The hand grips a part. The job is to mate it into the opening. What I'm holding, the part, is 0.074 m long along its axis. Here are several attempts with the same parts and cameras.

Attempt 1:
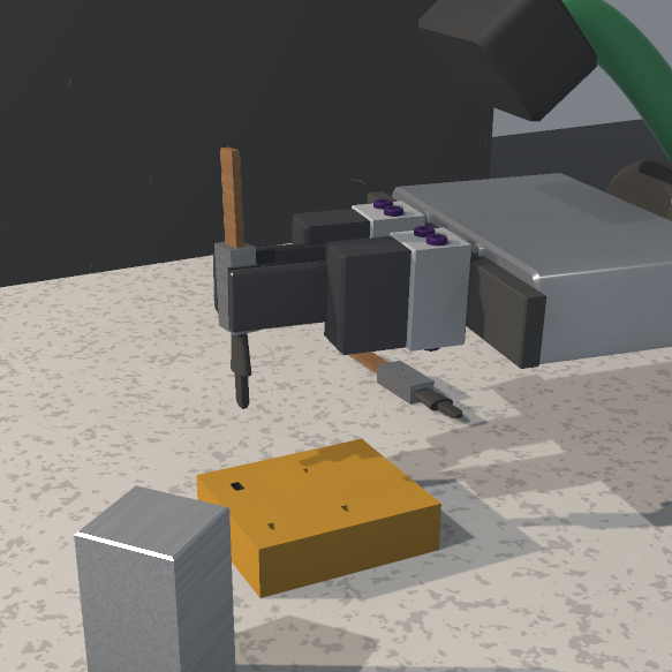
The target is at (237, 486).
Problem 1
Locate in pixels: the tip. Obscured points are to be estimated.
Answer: (243, 407)
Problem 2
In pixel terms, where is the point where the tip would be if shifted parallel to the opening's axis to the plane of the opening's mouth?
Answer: (245, 481)

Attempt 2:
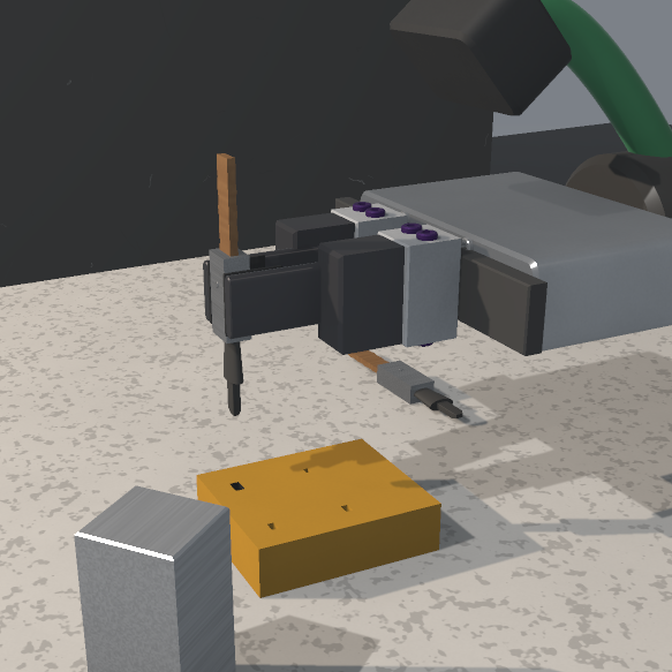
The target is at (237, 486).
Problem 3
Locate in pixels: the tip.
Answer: (234, 414)
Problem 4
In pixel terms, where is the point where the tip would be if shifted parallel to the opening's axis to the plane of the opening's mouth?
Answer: (237, 486)

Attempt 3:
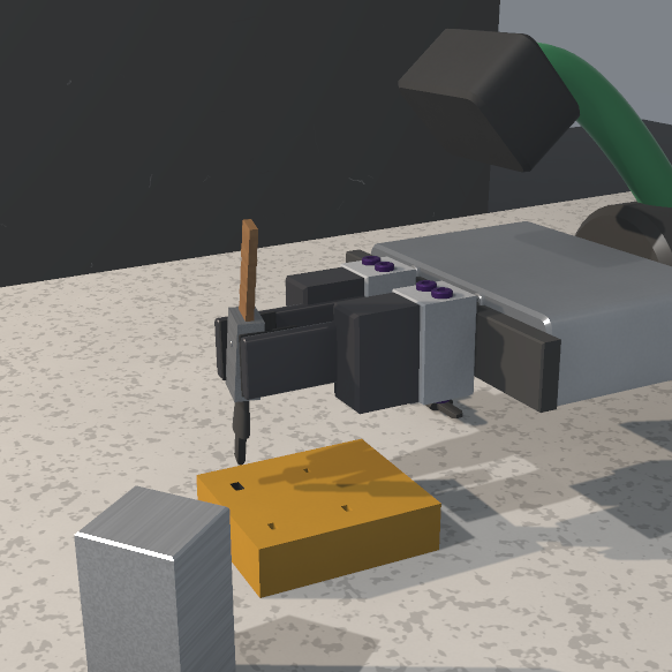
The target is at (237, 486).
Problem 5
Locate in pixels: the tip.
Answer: (239, 462)
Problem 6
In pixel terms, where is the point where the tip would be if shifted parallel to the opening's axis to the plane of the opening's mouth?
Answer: (240, 488)

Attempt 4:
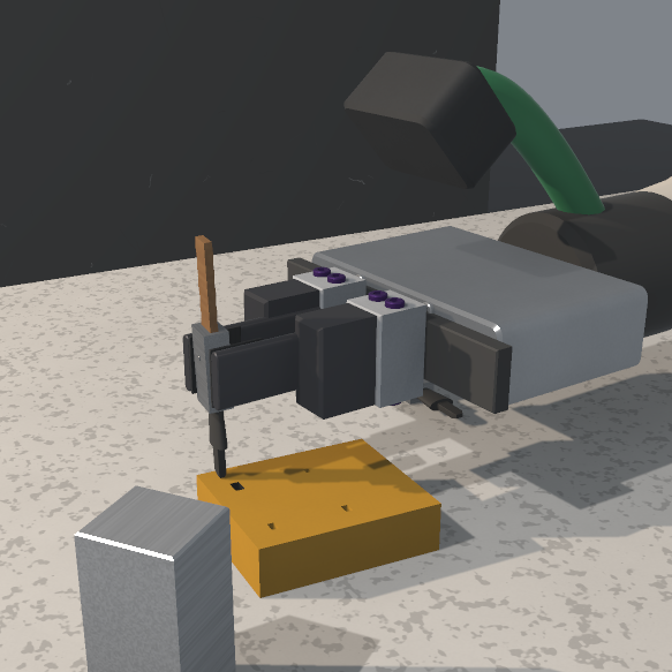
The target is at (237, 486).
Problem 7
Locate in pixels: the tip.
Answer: (220, 475)
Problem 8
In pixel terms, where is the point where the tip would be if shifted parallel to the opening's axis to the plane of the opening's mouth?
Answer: (220, 476)

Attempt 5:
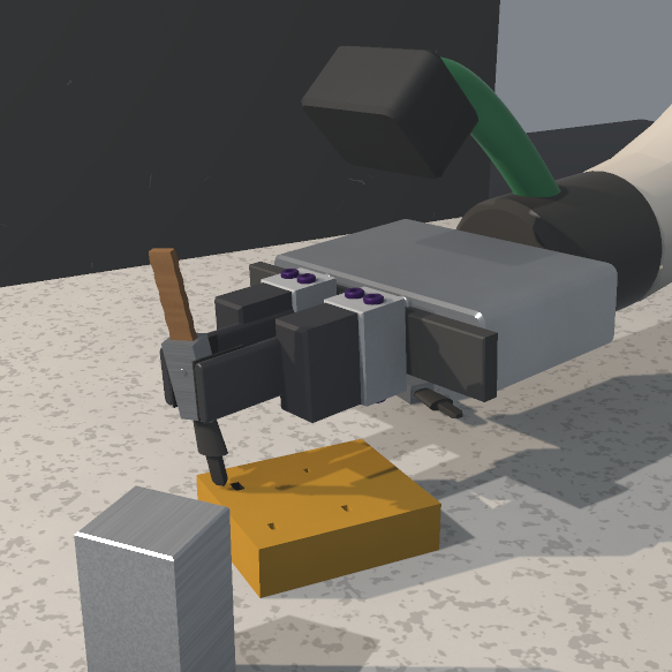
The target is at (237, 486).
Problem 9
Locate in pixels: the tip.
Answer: (221, 484)
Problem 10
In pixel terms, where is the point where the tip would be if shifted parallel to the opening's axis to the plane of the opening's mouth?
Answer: (221, 489)

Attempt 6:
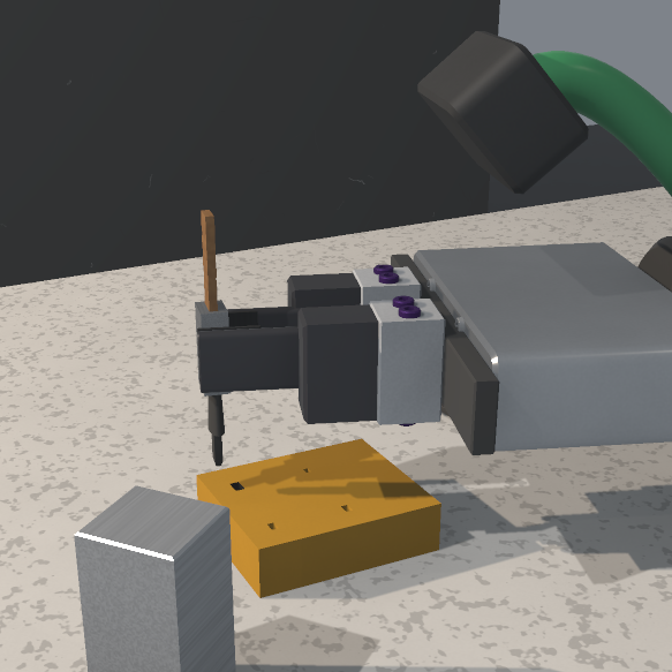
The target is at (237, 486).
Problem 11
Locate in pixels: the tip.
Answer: (217, 464)
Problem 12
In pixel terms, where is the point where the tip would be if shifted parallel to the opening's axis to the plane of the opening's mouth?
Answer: (219, 491)

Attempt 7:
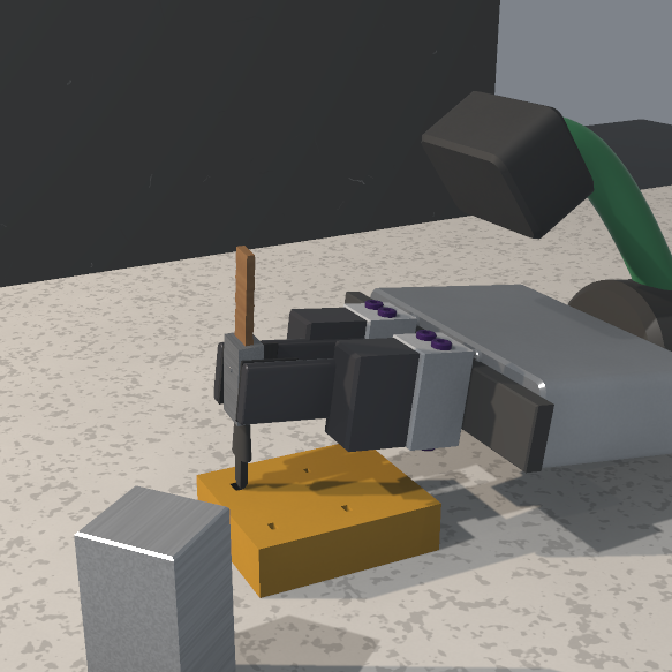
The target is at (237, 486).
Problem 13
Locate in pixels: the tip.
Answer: (241, 485)
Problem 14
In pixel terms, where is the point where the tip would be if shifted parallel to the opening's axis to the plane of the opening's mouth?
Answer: (241, 487)

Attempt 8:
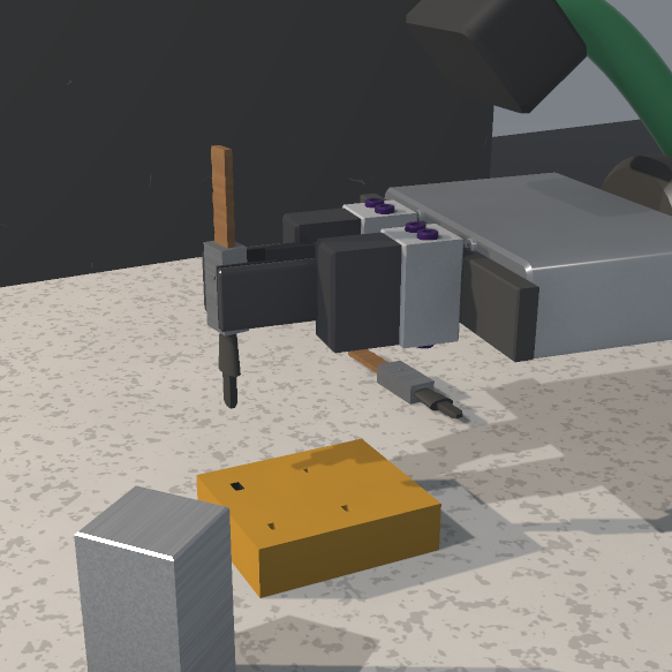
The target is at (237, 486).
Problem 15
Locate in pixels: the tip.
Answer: (230, 406)
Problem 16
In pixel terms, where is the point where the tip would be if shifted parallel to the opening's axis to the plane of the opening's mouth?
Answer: (233, 485)
